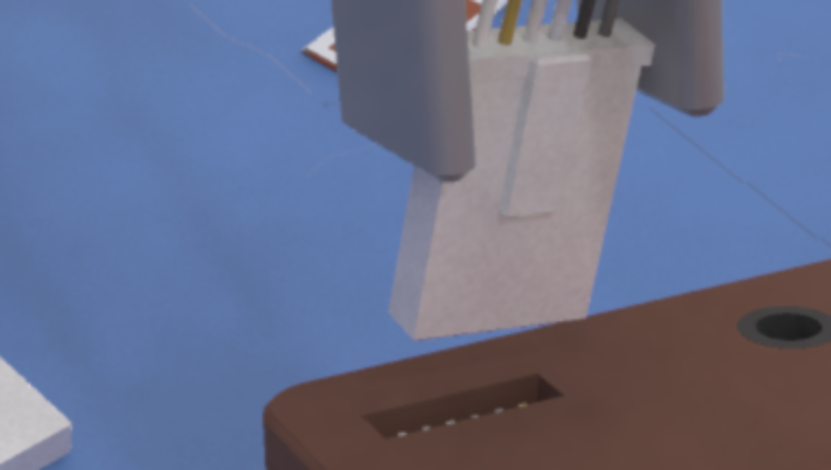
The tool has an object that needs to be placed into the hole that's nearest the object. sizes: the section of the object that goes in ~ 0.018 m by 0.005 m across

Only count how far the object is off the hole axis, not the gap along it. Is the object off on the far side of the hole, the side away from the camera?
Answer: Yes

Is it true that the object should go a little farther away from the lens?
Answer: No

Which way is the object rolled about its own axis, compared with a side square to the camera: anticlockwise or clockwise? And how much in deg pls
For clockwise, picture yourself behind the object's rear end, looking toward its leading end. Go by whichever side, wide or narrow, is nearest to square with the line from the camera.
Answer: 34° anticlockwise

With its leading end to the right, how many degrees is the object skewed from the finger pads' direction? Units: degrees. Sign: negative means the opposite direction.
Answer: -9

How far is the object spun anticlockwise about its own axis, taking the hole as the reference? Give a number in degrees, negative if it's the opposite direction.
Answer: 2

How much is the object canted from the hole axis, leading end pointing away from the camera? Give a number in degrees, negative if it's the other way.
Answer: 4

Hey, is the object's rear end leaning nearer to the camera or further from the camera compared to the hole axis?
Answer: nearer

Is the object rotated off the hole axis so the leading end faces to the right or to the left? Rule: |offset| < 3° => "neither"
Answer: left

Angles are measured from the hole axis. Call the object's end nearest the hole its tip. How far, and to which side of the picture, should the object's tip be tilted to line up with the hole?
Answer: 10° to the right
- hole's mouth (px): (463, 405)
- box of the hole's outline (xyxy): [361, 373, 565, 439]
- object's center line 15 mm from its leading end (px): (515, 172)
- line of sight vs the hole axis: 63°
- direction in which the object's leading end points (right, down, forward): [-0.09, 0.85, 0.52]
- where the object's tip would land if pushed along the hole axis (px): (488, 399)
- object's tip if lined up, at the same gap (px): (461, 324)
